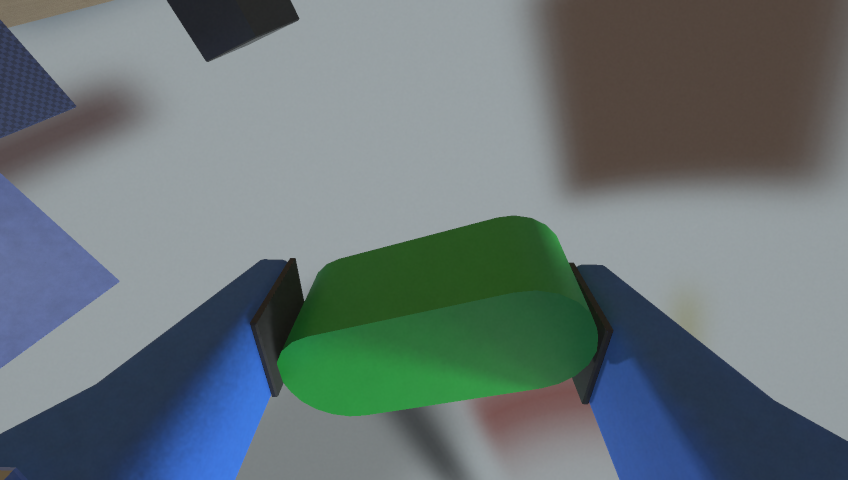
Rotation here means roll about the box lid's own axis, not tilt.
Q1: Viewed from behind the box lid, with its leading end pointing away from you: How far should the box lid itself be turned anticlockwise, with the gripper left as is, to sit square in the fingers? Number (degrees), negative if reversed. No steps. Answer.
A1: -19.3
